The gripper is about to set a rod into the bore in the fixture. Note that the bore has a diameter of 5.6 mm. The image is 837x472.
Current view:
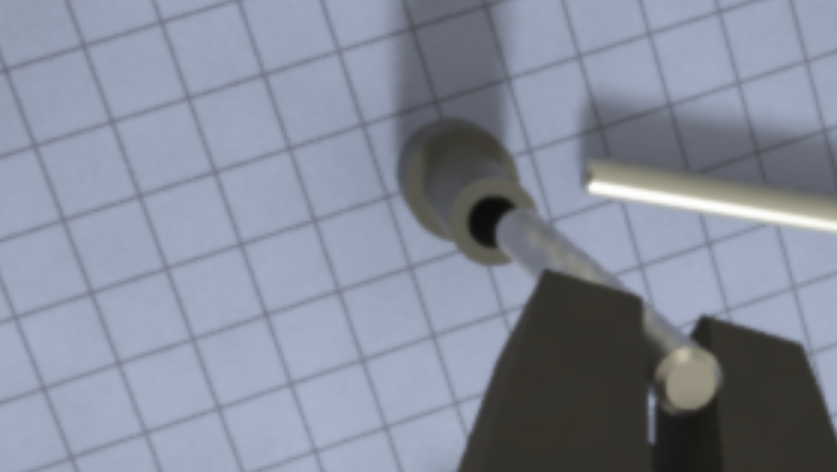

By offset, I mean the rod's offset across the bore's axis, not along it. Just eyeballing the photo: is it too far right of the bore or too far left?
It's too far right.

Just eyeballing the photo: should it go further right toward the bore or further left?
It should go further left.

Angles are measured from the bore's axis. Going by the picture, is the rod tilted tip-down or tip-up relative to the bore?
tip-up

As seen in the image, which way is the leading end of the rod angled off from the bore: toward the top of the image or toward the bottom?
top

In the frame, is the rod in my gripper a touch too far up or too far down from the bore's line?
up

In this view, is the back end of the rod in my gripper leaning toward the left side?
No

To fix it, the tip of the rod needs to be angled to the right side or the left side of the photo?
It needs to be angled to the right side.

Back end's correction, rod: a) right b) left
b
